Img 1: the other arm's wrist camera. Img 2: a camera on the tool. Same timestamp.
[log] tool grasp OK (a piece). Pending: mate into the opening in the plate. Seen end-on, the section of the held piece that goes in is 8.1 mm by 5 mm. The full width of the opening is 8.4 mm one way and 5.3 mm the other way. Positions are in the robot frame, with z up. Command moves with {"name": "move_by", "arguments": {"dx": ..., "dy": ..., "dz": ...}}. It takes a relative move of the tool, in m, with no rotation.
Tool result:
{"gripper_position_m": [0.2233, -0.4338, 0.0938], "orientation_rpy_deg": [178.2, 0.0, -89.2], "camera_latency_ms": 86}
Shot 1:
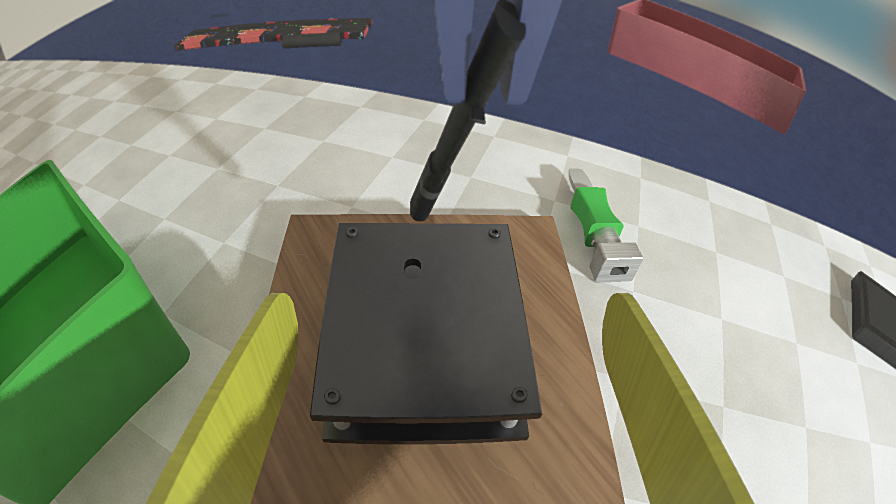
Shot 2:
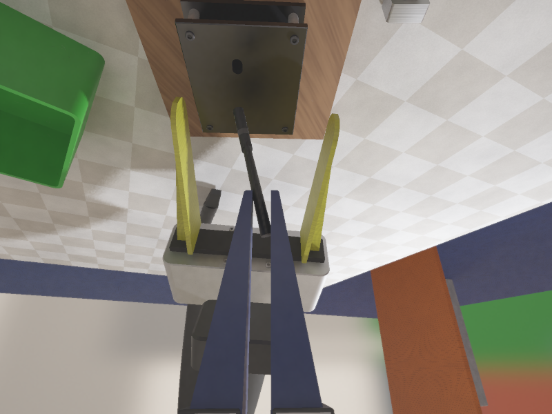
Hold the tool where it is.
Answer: {"name": "move_by", "arguments": {"dx": 0.0000, "dy": 0.0000, "dz": 0.0000}}

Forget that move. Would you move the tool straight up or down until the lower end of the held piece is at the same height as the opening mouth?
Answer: {"name": "move_by", "arguments": {"dx": 0.0000, "dy": 0.0000, "dz": -0.0272}}
